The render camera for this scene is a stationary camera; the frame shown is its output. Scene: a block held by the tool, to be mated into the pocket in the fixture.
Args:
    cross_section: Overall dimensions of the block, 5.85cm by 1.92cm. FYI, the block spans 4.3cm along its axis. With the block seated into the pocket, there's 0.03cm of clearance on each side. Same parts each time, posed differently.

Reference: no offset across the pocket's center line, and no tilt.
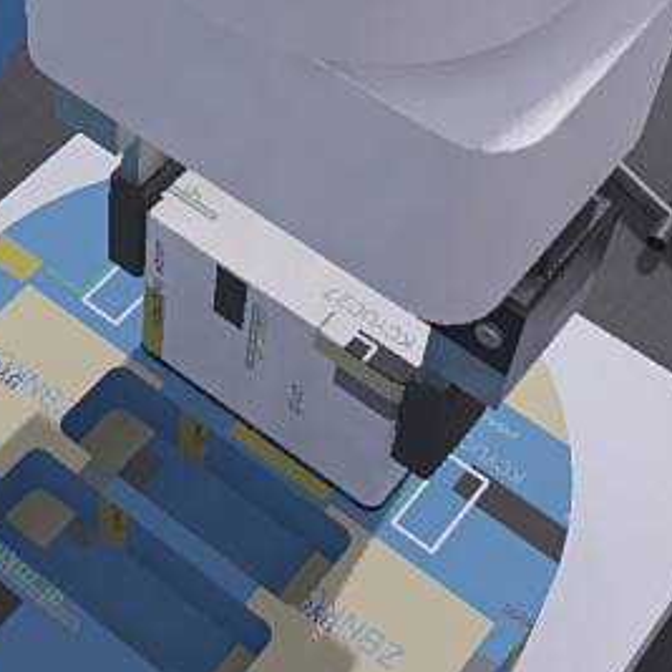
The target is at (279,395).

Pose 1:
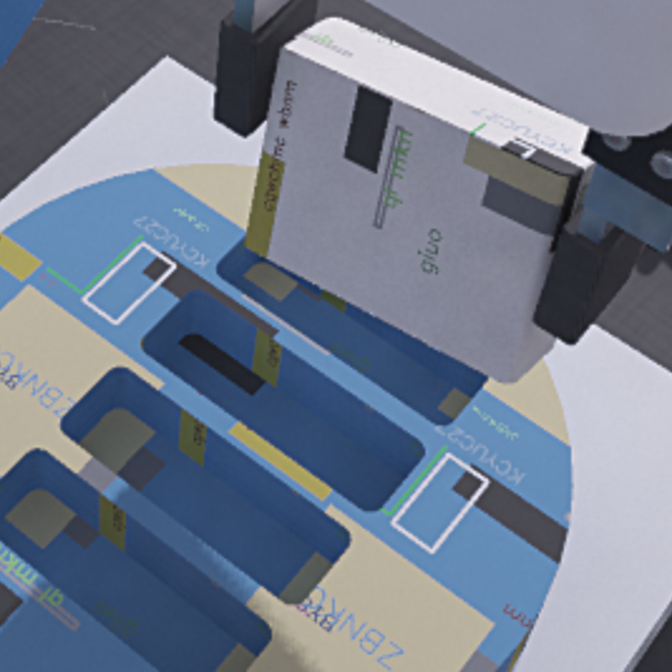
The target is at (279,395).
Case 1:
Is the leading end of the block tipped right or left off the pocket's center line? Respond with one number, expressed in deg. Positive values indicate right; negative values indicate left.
-1
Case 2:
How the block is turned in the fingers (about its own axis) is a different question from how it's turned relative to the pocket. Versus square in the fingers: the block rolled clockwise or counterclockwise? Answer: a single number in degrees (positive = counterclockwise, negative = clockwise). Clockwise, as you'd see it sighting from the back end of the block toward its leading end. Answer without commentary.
-1
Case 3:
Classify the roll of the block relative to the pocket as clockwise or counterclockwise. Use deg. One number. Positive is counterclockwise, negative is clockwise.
0
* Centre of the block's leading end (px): (394,293)
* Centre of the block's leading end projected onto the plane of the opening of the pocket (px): (372,389)
